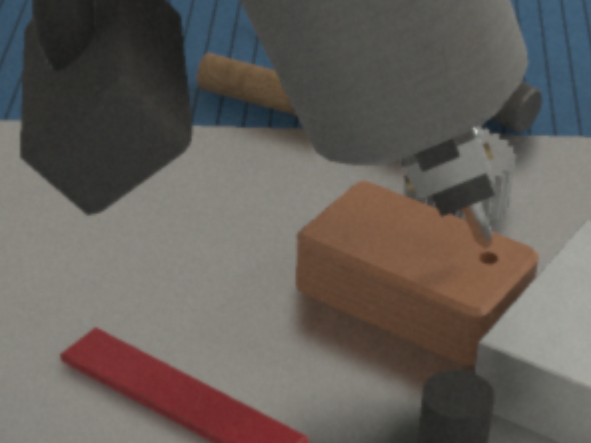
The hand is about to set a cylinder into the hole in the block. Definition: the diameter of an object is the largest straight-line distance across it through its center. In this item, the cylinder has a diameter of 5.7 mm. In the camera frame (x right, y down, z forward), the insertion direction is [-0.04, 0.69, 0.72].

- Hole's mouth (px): (488, 258)
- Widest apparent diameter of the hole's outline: 20 px
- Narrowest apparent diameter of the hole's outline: 12 px
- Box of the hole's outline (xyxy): [478, 251, 498, 264]
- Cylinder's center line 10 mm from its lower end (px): (476, 219)
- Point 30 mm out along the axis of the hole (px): (500, 171)
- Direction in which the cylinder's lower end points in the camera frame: [0.36, 0.60, 0.71]
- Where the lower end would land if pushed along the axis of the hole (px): (484, 258)
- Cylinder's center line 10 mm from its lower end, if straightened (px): (490, 215)
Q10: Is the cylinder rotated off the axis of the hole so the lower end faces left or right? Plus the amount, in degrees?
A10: 22.7 degrees right
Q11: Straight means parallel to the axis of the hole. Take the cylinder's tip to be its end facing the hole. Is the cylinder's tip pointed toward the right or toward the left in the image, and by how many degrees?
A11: Toward the right, 22.7°
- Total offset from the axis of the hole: 1.1 mm
